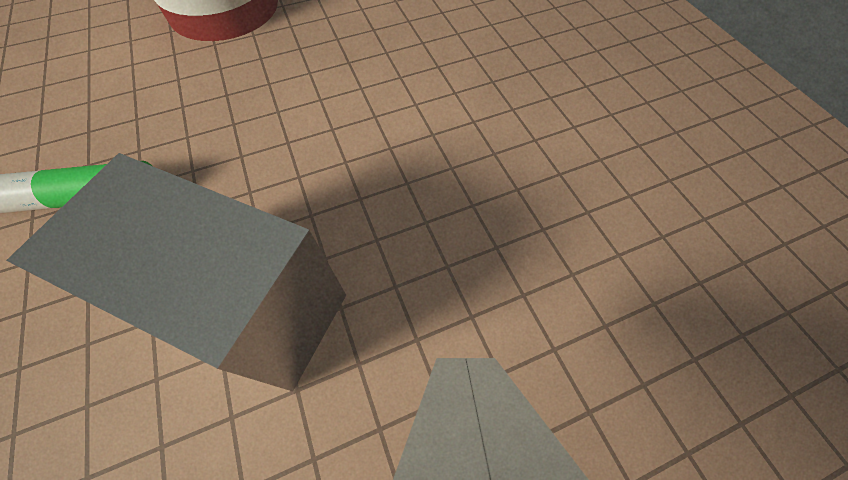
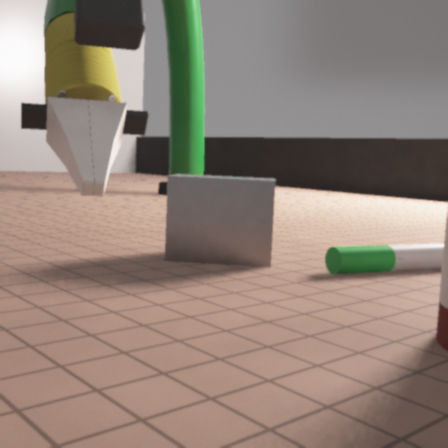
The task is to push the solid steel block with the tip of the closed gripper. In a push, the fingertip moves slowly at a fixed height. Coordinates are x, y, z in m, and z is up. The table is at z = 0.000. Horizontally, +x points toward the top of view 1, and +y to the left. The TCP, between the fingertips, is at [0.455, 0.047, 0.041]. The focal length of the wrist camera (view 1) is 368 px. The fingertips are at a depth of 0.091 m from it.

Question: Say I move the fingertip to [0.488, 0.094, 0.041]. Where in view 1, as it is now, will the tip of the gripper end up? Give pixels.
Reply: [293, 255]

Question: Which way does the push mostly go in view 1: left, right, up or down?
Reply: left

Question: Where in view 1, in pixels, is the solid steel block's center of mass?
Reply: [212, 281]

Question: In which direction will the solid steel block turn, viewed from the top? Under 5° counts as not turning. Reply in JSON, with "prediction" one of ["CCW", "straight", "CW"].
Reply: {"prediction": "CCW"}
